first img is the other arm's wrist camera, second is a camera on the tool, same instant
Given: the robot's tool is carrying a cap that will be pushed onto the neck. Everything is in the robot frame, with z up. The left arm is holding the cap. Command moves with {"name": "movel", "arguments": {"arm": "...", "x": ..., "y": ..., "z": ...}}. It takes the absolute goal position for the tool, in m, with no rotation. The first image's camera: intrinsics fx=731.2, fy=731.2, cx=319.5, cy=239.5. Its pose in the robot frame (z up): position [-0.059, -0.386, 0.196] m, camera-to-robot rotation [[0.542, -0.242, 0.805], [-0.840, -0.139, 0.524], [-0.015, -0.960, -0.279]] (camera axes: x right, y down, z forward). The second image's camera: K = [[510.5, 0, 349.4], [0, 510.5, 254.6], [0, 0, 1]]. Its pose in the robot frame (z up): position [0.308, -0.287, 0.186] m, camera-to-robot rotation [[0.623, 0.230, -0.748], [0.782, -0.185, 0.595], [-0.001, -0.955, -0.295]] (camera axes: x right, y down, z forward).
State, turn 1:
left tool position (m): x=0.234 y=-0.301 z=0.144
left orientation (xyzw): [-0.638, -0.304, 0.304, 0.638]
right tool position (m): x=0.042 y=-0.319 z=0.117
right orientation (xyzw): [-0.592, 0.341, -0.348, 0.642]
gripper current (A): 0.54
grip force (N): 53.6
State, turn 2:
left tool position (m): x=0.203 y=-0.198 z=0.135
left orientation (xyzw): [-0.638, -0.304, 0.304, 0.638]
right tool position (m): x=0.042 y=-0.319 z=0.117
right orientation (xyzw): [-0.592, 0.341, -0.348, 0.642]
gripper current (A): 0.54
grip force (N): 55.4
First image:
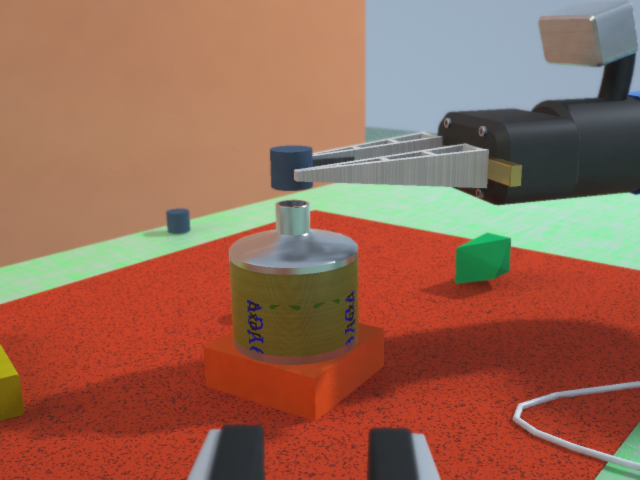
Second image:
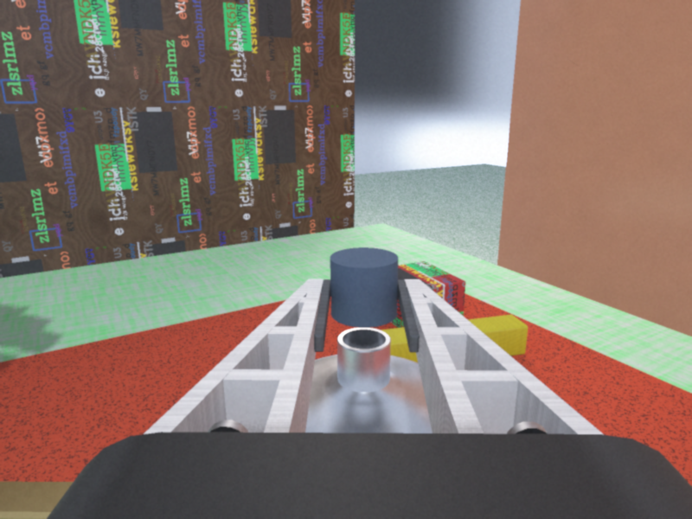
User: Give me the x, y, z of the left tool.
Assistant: x=0.203 y=-0.198 z=0.135
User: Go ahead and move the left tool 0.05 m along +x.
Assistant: {"name": "movel", "arguments": {"arm": "left", "x": 0.253, "y": -0.198, "z": 0.135}}
